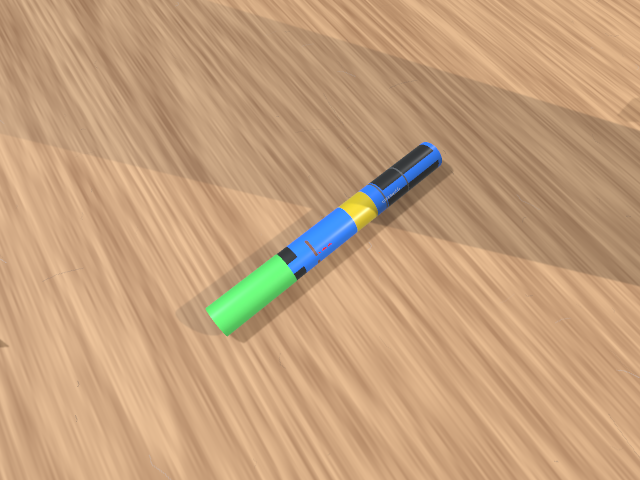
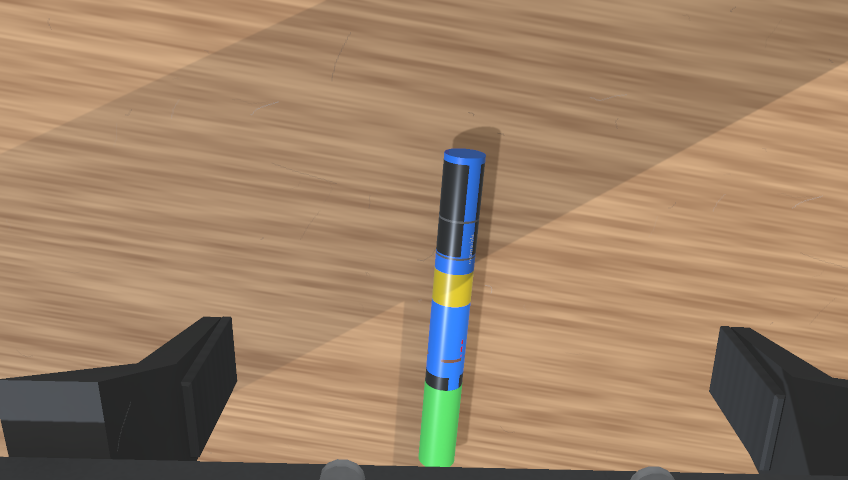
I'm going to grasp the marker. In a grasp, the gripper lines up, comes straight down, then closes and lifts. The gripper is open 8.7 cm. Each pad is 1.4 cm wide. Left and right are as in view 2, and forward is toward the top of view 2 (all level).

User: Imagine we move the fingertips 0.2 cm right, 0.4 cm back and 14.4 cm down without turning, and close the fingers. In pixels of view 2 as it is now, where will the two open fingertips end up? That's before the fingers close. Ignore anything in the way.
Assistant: (344, 170) and (579, 174)

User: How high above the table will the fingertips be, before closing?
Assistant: 1.9 cm

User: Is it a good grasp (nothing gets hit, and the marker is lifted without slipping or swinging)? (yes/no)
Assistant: no

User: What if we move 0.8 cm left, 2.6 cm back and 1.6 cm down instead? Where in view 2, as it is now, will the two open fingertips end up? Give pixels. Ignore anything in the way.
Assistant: (228, 416) and (631, 425)

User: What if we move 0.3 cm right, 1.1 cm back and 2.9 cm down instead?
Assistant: (287, 329) and (674, 337)

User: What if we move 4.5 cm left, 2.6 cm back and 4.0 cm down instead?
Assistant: (107, 362) and (457, 369)
